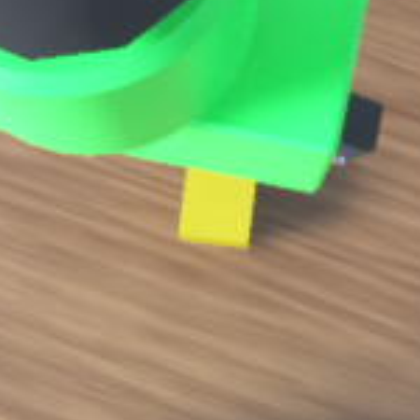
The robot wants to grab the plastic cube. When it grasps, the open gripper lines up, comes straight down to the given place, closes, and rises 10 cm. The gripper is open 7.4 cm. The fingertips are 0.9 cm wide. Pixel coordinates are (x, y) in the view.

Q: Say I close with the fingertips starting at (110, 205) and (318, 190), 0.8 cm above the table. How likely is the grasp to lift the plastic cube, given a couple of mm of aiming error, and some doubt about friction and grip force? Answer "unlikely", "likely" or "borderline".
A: likely
